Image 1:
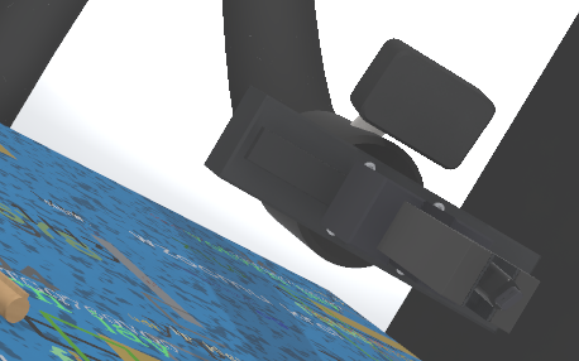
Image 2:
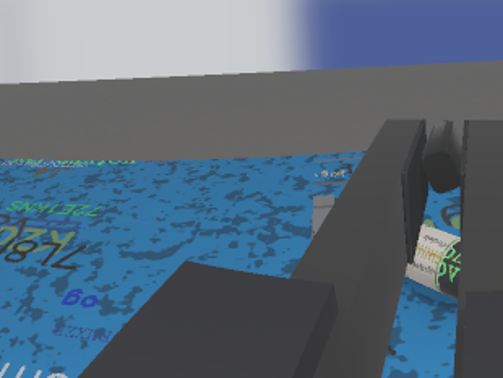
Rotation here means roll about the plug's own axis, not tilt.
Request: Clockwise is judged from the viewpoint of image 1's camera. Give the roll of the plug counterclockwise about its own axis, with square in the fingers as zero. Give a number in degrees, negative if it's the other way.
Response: -22.4

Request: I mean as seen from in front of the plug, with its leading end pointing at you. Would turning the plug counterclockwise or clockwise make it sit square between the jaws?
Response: Counterclockwise

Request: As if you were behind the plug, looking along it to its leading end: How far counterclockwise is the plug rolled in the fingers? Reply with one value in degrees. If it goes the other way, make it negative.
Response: +22.4
